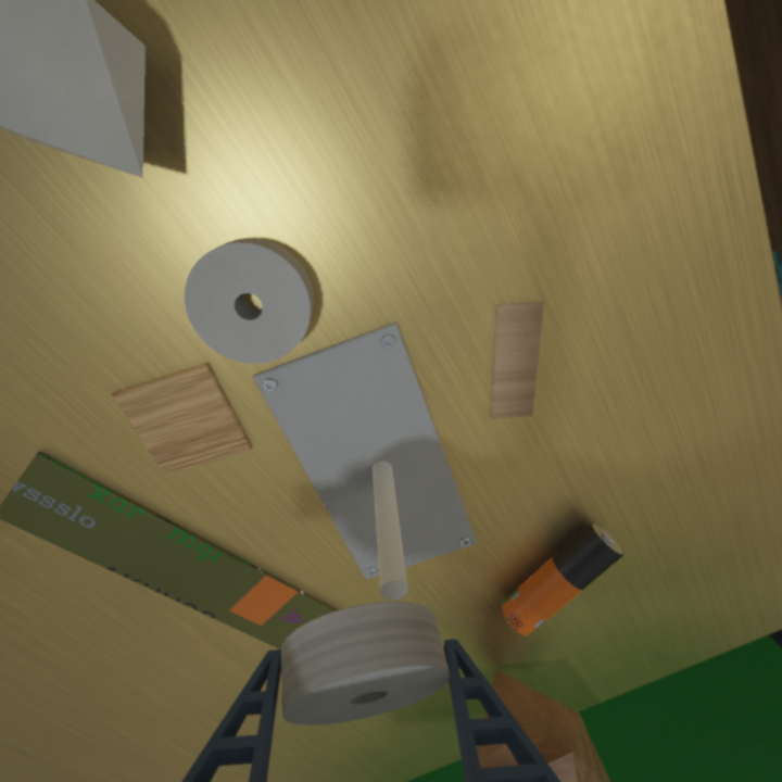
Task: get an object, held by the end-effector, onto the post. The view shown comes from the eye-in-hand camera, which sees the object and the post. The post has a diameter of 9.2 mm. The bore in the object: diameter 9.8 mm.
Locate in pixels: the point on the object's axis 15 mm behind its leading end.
[369, 697]

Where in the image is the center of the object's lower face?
[360, 635]

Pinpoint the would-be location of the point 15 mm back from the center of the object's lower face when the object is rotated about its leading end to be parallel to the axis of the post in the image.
[361, 691]

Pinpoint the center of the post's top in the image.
[394, 590]

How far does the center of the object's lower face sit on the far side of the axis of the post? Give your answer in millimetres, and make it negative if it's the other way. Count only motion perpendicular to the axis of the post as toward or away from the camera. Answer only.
-6.2

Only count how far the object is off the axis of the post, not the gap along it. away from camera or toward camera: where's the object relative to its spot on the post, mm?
toward camera, 6.2 mm

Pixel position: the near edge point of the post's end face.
[393, 580]

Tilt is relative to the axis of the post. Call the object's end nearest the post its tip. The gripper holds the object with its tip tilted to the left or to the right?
The tip is tilted to the left.

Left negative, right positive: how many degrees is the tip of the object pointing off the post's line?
-6.9°

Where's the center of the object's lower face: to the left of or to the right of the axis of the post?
left

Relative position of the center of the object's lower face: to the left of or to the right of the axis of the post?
left

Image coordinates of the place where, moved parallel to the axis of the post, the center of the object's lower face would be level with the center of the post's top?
[359, 579]

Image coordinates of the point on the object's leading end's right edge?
[434, 619]

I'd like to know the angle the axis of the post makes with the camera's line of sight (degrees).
50.5°

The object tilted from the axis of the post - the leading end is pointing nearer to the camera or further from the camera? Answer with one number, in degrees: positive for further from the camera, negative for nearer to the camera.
-17.2

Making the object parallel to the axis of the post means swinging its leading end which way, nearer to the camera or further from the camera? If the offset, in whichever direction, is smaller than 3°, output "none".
further

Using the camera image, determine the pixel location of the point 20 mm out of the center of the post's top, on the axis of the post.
[399, 648]

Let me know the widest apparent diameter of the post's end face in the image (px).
28 px

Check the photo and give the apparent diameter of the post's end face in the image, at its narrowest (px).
19 px

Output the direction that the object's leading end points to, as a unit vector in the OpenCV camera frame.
[-0.20, -0.67, 0.72]

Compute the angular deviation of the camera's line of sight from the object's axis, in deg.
71.9°
